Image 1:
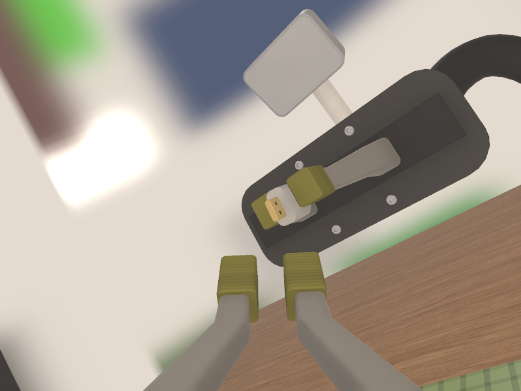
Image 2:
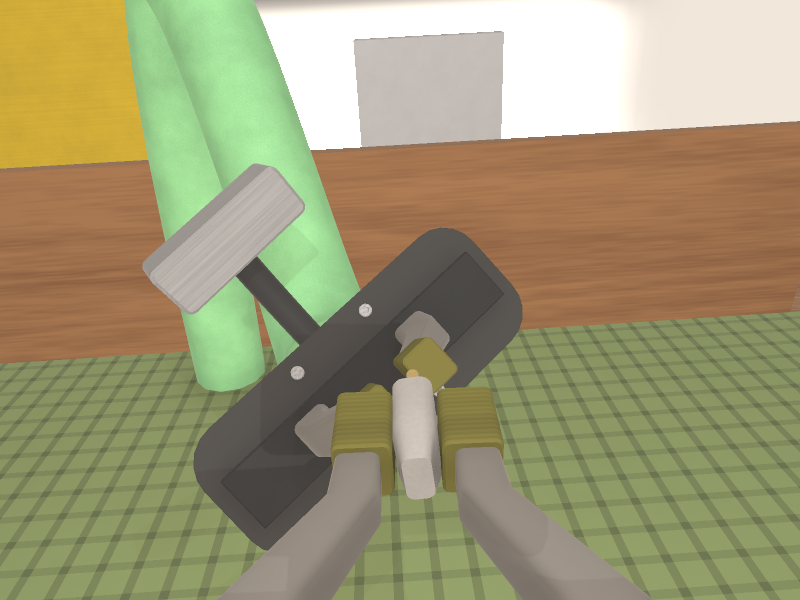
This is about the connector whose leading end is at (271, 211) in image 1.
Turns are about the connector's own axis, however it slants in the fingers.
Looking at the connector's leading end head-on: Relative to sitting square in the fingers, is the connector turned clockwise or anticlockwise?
Clockwise
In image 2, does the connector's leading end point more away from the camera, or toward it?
Away
